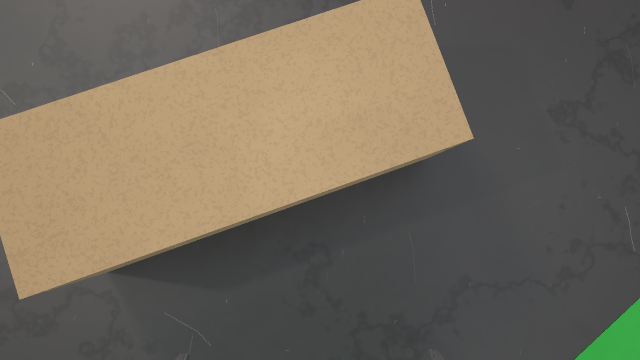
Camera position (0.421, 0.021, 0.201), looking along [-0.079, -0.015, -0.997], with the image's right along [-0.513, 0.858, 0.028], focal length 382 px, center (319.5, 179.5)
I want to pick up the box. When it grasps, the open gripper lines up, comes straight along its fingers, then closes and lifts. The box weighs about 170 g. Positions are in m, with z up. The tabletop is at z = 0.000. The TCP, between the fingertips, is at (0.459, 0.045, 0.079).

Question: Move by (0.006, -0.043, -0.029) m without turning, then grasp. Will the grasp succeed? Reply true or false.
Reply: false
